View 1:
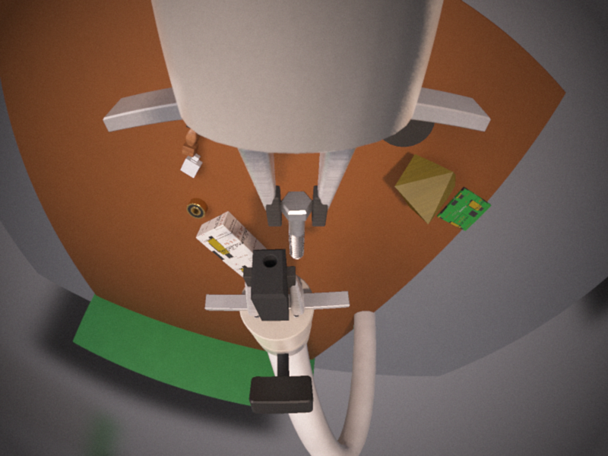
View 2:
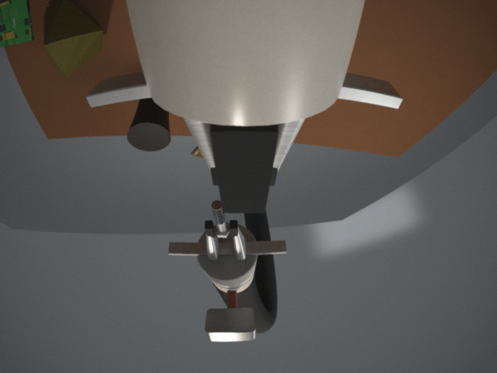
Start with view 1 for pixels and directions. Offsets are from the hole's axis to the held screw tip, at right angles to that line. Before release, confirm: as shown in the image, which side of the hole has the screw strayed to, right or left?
Right

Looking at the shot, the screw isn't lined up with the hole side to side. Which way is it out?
Right

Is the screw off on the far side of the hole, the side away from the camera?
No

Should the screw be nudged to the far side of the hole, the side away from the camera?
Yes

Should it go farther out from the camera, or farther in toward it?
Farther out from the camera, 8.0 mm.
